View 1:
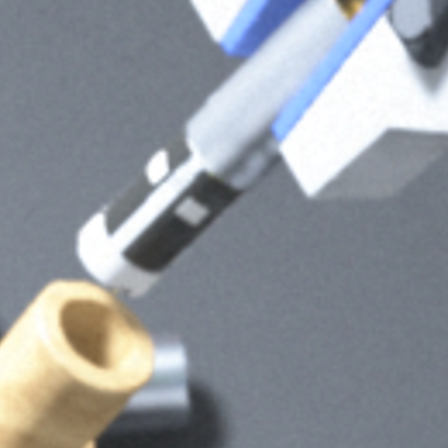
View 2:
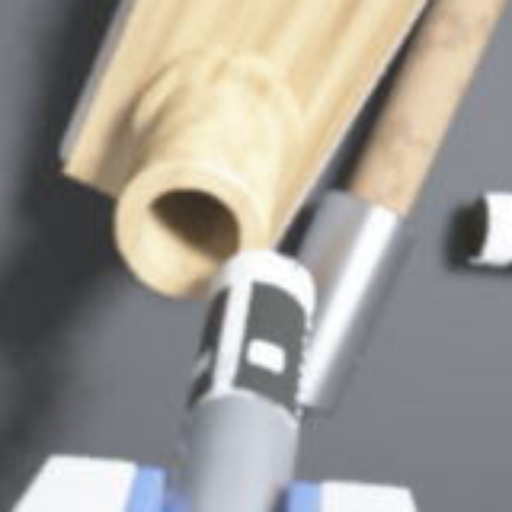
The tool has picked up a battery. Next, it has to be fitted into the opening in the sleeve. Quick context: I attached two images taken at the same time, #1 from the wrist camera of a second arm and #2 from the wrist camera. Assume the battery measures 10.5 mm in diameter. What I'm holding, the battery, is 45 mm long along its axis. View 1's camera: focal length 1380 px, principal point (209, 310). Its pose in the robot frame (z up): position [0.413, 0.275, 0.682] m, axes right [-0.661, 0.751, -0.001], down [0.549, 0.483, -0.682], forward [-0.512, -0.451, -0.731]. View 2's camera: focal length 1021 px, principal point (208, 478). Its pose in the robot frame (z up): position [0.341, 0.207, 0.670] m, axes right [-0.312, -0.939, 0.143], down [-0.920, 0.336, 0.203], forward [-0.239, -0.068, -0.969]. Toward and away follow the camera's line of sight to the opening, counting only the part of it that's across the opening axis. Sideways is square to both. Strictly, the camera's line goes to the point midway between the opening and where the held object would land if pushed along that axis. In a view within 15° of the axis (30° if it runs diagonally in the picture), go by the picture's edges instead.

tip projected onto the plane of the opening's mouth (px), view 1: (98, 280)
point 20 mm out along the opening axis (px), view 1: (190, 227)
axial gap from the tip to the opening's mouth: 3.3 mm
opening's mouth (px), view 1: (98, 334)
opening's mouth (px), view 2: (190, 235)
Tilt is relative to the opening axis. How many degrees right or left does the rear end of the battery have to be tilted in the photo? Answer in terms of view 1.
4° left.
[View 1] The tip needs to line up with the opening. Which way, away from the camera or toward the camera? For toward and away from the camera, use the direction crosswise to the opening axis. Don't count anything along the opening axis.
toward
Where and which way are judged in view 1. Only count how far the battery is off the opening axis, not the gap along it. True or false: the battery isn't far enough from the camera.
False
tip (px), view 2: (262, 291)
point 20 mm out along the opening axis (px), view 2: (160, 343)
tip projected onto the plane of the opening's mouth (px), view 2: (265, 274)
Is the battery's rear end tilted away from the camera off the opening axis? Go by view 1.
yes
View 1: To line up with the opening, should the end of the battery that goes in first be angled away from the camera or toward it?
away
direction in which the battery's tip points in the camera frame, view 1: [-0.64, 0.58, 0.50]
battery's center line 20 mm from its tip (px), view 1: (217, 158)
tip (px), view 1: (111, 263)
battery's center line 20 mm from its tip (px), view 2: (240, 427)
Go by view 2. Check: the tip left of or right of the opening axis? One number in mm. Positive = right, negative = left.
+8.6
